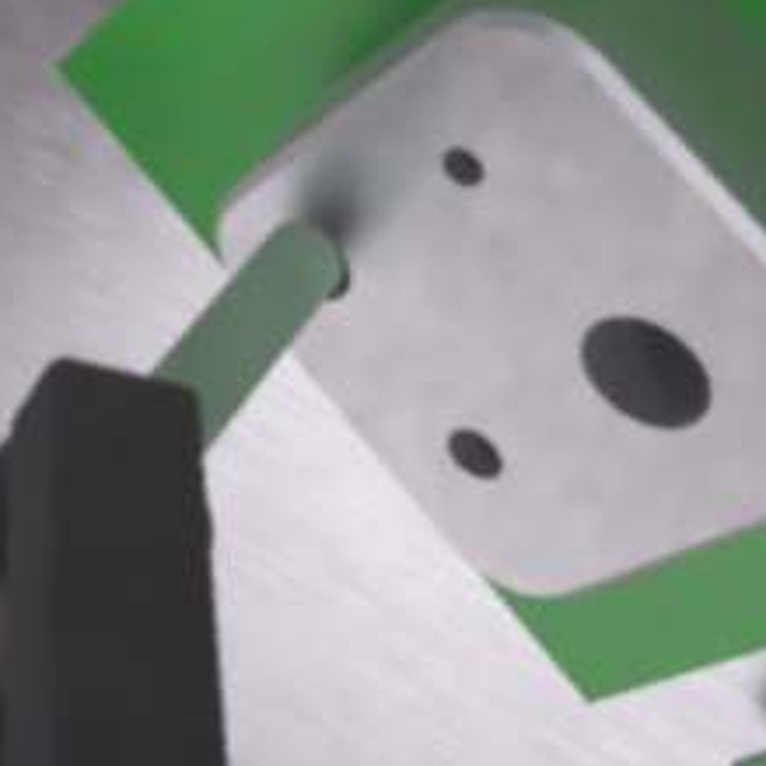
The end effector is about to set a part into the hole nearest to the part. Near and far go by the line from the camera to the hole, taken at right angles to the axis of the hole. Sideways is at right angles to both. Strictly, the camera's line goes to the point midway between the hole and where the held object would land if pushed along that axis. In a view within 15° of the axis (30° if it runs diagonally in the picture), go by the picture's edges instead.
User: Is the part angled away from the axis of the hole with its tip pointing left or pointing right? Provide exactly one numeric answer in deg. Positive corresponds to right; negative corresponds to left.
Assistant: -0.6
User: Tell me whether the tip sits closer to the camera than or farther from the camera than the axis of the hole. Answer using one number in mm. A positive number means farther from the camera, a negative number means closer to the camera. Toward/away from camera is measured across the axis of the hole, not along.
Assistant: -2.4
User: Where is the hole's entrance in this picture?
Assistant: (314, 265)
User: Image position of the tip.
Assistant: (309, 251)
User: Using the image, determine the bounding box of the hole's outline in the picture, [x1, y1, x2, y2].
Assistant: [278, 229, 351, 301]
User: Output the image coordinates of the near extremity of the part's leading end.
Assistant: (324, 234)
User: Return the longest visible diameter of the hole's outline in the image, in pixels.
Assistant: 86
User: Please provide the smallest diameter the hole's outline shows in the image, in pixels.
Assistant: 56
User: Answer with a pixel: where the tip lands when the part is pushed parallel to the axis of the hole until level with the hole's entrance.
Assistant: (317, 241)
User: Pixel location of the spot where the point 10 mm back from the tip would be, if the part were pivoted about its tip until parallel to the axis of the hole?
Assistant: (248, 323)
